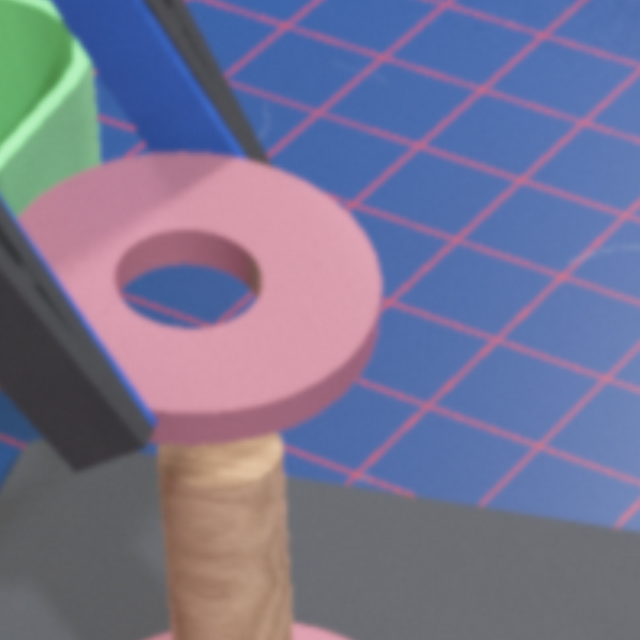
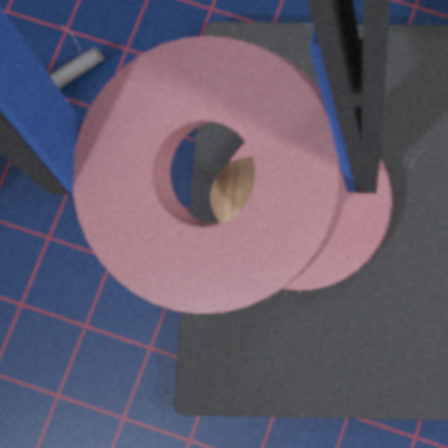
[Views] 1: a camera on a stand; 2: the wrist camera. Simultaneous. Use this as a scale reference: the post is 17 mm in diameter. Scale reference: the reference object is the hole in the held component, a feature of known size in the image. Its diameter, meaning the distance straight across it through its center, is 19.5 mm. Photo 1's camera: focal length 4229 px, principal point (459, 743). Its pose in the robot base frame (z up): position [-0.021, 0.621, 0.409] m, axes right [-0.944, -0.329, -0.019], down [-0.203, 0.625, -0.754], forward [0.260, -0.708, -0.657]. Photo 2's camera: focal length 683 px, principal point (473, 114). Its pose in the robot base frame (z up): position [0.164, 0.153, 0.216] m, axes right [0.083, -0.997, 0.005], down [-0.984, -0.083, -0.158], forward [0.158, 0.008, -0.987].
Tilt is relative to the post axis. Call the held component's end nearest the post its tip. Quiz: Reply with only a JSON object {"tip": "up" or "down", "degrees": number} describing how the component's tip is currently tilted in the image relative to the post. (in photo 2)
{"tip": "up", "degrees": 7}
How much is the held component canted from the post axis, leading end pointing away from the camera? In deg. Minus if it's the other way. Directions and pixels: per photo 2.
-4
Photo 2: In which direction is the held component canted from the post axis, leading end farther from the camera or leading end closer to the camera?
closer
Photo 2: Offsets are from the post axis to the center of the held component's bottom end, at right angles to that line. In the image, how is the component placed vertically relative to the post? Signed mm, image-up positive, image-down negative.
+3.5 mm
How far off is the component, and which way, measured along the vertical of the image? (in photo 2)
3.5 mm toward the top
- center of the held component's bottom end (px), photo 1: (187, 313)
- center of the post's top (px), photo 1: (219, 449)
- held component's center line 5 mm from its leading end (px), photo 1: (188, 284)
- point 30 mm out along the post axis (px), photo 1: (206, 264)
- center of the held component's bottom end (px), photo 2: (218, 172)
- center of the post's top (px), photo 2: (249, 194)
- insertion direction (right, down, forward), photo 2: [-0.01, 0.16, 0.99]
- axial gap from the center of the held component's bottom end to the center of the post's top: 21.2 mm
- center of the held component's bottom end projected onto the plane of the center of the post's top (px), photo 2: (253, 179)
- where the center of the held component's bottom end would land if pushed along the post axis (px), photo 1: (197, 442)
